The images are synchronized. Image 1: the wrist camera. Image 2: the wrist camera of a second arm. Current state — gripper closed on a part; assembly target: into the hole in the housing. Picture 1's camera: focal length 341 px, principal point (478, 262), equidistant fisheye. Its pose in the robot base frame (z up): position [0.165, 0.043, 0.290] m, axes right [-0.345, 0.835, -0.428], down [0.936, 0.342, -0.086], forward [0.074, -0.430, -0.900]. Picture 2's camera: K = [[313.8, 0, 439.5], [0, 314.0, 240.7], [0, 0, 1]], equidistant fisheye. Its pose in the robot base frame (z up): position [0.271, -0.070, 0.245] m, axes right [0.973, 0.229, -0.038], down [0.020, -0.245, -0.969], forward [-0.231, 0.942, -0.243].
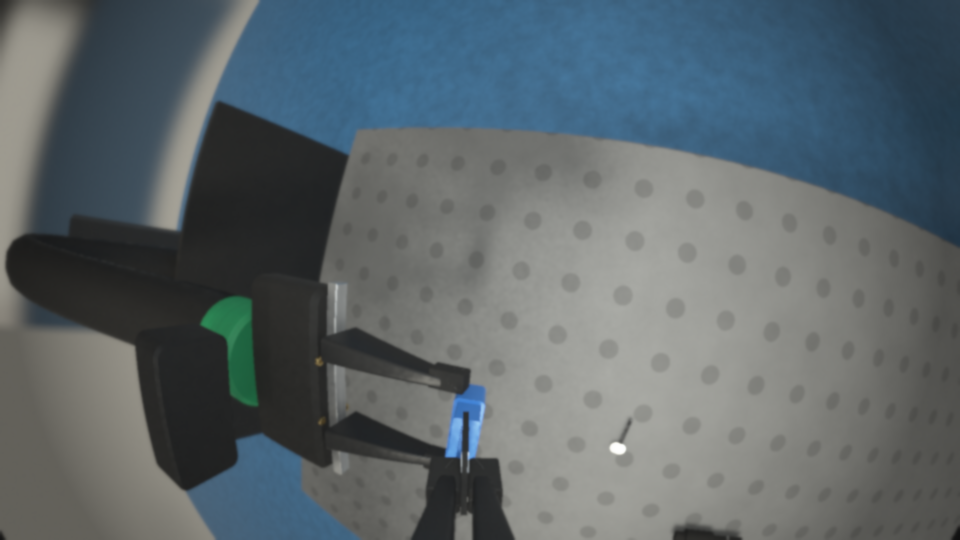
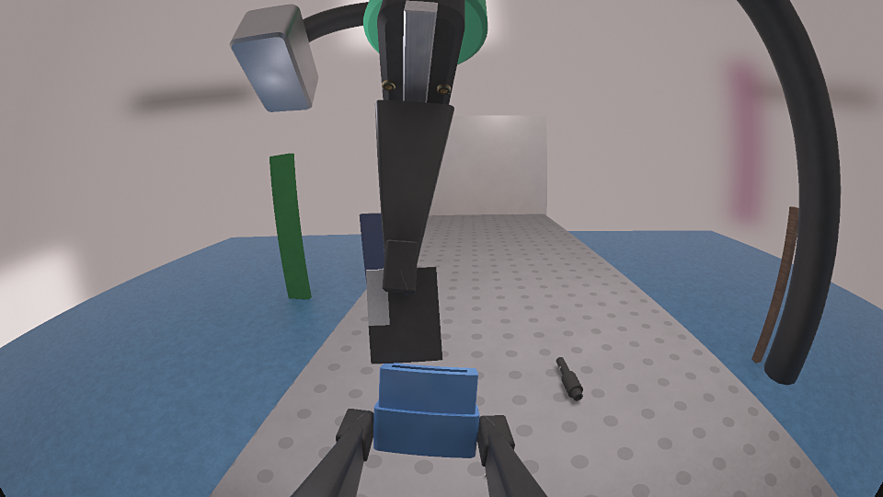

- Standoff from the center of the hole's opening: 2 mm
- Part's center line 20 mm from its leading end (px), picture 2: (403, 303)
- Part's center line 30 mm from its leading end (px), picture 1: (464, 482)
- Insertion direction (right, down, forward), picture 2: [-0.06, 0.98, -0.16]
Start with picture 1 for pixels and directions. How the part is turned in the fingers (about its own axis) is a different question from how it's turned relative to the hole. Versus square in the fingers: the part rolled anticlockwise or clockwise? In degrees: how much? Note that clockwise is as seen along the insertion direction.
0.0°
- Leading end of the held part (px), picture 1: (465, 439)
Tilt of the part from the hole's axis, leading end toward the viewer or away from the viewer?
Away
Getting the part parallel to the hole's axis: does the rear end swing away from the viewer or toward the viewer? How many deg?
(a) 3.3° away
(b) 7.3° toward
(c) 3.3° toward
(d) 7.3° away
d
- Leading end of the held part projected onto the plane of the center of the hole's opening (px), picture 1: (465, 437)
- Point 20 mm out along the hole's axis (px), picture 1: (455, 484)
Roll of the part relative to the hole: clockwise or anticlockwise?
Anticlockwise
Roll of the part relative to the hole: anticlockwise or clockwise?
Anticlockwise
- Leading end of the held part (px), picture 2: (406, 362)
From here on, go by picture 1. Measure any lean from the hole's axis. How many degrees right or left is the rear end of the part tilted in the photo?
3.2° right.
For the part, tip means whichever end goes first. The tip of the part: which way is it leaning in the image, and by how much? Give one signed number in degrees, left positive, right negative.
3.2°
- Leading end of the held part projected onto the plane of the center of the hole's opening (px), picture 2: (406, 366)
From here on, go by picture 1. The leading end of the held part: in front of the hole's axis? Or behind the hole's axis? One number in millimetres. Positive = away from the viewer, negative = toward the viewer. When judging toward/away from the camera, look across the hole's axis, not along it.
-8
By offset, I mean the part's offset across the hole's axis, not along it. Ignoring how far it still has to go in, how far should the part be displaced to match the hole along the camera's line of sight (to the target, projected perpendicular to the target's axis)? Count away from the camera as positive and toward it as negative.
+8 mm
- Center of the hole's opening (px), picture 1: (460, 452)
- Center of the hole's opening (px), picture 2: (429, 369)
